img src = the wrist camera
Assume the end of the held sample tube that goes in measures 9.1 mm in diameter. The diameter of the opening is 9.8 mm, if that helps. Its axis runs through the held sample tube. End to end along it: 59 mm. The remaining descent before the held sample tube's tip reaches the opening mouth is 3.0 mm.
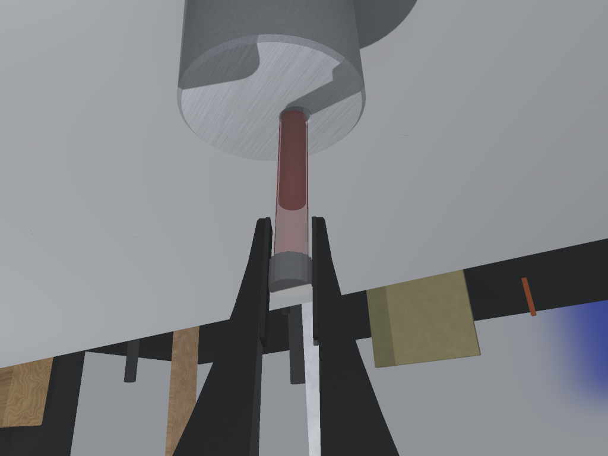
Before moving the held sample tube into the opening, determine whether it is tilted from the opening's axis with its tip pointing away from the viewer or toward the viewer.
away
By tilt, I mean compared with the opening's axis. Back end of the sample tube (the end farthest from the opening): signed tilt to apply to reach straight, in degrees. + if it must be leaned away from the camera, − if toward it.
8°
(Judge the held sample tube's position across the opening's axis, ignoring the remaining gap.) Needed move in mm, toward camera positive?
-3 mm
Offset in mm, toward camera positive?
3 mm
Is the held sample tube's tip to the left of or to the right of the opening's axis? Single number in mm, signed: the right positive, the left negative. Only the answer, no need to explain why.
-1
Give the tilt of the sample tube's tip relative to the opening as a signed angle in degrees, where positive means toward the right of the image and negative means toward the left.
+3°
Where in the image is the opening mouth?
(295, 117)
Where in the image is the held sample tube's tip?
(293, 119)
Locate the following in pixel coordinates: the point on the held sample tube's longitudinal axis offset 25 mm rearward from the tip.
(292, 181)
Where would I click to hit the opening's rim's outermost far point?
(295, 126)
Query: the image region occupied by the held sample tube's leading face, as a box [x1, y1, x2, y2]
[281, 109, 306, 128]
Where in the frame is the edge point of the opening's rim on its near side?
(294, 107)
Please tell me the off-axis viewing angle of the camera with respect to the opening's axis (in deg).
52°
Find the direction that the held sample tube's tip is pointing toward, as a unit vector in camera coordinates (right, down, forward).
[0.00, -0.85, 0.53]
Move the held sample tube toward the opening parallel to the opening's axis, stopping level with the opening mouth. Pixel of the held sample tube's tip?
(293, 111)
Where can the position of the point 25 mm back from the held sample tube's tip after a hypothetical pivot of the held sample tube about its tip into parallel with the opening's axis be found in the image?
(297, 187)
